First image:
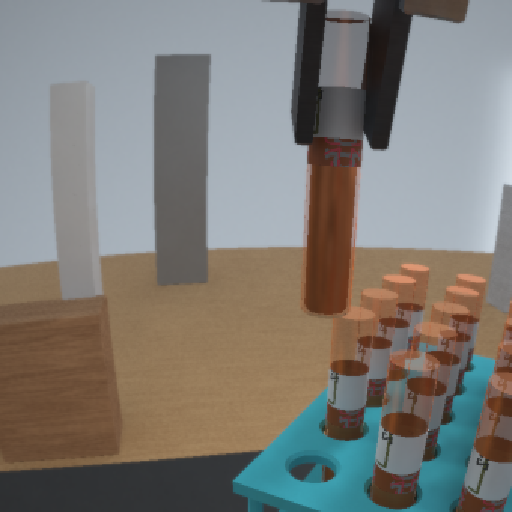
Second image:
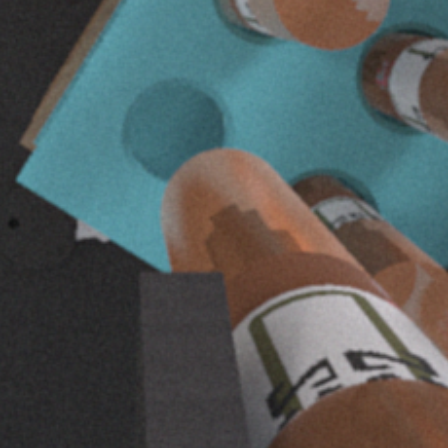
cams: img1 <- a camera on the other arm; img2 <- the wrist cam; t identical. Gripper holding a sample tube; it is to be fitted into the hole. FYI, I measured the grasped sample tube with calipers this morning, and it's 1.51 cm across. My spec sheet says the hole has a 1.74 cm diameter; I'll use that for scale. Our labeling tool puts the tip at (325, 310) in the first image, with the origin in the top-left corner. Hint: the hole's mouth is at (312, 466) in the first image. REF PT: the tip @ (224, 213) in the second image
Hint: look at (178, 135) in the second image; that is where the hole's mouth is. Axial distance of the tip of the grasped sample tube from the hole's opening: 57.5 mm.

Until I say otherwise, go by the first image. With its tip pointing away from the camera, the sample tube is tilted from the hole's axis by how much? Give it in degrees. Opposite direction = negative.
0
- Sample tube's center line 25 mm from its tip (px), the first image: (330, 229)
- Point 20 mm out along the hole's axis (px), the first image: (315, 417)
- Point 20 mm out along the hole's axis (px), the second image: (188, 155)
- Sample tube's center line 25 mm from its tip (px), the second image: (259, 279)
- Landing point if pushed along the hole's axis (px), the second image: (183, 135)
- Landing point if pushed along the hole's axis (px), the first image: (315, 465)
